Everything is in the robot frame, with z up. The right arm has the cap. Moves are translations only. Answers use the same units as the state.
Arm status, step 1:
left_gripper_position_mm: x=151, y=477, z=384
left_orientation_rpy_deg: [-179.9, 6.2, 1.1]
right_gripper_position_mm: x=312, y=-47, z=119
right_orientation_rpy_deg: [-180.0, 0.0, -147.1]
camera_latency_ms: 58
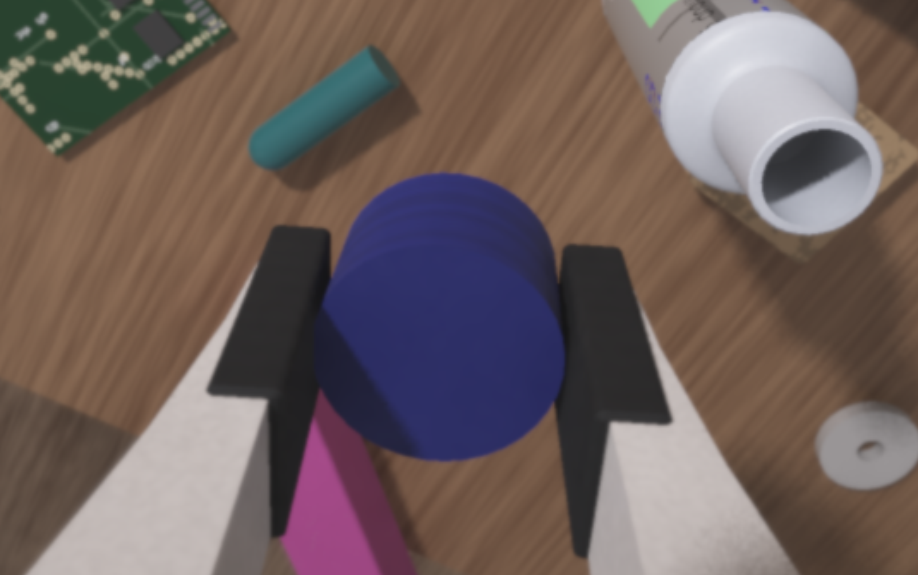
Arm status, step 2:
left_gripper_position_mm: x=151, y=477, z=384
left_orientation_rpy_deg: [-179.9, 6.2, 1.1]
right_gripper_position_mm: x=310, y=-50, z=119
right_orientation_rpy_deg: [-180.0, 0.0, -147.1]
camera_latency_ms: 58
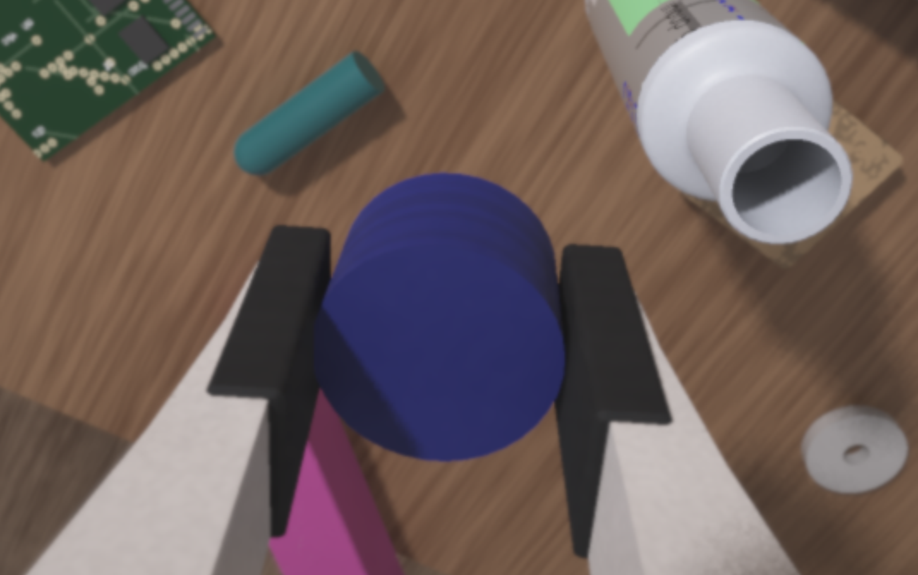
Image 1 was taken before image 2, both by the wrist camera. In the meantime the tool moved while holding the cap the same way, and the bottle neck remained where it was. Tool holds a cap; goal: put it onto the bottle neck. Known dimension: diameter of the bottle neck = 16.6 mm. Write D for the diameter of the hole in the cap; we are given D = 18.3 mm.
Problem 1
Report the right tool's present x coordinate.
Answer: 310

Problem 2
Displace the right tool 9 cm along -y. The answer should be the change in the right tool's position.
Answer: x=0, y=-90, z=0

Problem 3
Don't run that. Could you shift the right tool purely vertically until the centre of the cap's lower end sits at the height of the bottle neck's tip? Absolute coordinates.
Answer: x=310, y=-50, z=99
